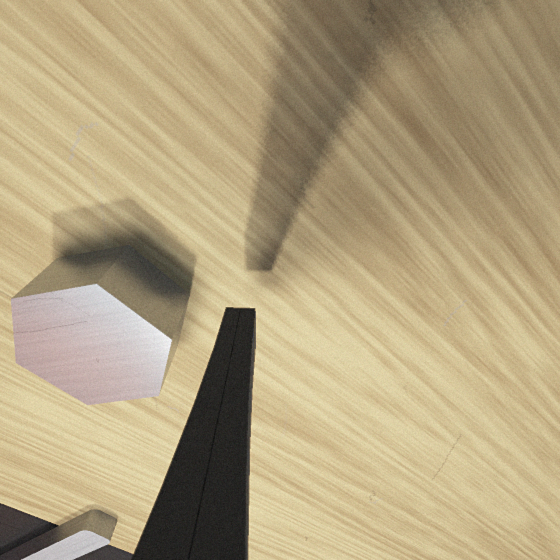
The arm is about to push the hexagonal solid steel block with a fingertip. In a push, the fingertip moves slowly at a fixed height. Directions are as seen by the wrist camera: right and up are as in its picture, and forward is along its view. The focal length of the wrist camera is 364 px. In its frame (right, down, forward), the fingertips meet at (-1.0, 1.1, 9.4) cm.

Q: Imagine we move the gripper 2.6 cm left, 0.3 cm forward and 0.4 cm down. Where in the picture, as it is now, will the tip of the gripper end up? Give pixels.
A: (145, 334)

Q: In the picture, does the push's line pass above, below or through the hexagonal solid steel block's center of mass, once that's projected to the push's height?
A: Through it

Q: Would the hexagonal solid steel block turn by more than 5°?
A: No

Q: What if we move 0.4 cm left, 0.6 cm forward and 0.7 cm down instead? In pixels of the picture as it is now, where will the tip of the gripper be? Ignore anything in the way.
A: (228, 342)

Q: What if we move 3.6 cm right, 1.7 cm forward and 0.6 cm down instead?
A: (366, 334)

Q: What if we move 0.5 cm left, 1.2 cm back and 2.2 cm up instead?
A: (213, 227)
